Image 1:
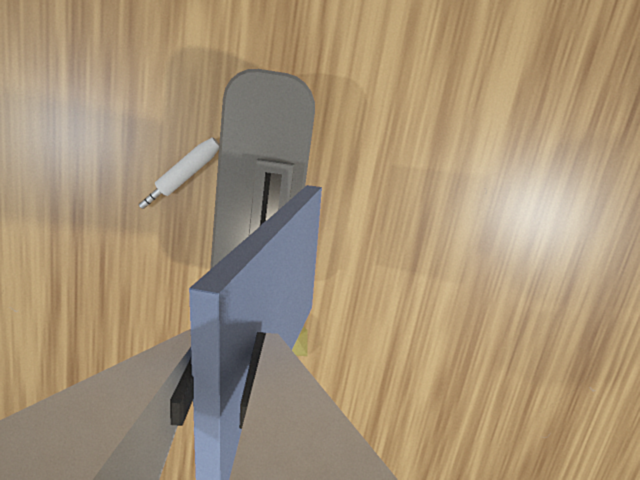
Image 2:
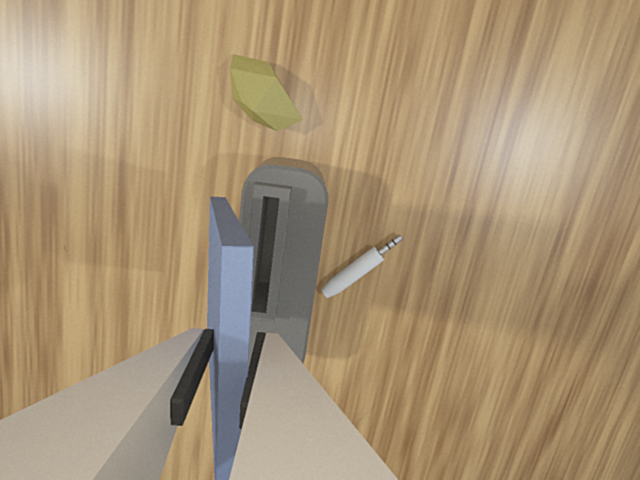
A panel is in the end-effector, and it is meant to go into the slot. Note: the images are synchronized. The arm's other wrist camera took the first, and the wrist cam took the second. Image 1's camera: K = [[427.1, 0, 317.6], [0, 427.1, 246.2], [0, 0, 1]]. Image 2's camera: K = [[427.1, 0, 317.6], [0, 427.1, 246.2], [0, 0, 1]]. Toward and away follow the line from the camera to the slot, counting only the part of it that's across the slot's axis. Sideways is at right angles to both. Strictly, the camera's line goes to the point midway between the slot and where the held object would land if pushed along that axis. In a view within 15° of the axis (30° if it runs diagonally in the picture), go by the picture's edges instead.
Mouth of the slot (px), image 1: x=266, y=235
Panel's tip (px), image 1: x=309, y=249
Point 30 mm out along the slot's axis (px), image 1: x=258, y=258
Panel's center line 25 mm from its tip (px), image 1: x=291, y=276
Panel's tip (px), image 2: x=215, y=261
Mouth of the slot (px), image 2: x=264, y=257
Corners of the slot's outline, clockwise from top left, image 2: x=263, y=195, x=279, y=198, x=266, y=313, x=250, y=311
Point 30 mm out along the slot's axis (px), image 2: x=256, y=284
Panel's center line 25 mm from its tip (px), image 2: x=218, y=280
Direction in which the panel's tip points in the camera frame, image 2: [-0.26, -0.21, 0.94]
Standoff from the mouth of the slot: 12.2 mm
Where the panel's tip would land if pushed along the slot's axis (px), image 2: x=222, y=251
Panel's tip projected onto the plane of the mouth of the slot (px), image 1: x=309, y=240
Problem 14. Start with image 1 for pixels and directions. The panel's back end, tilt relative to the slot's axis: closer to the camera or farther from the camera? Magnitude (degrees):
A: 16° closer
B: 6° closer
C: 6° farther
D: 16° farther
C
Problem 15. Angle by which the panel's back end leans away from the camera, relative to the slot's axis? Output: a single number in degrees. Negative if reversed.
6
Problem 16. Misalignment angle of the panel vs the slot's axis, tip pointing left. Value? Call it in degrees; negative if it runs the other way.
-13
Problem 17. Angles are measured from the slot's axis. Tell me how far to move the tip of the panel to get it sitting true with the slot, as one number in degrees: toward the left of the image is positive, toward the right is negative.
13°
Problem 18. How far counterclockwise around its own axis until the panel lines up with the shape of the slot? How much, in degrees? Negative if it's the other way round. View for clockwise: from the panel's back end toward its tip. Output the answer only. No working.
-3
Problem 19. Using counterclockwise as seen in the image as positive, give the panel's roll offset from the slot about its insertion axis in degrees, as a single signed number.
3
